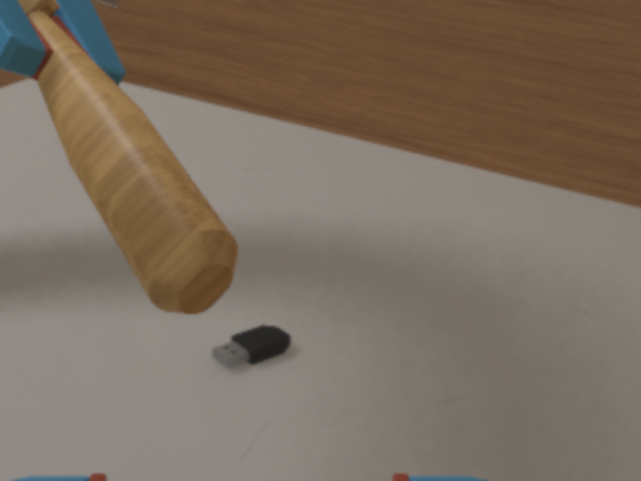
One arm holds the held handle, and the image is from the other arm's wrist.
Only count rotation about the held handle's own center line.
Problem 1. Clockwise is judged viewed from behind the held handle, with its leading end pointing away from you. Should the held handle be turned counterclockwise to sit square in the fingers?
No

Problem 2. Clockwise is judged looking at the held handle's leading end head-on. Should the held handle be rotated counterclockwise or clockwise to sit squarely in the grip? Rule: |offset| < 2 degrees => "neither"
Counterclockwise

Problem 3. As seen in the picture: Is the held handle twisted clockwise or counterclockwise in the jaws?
Clockwise

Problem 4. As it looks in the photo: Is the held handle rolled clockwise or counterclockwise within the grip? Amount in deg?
Clockwise, 17 degrees
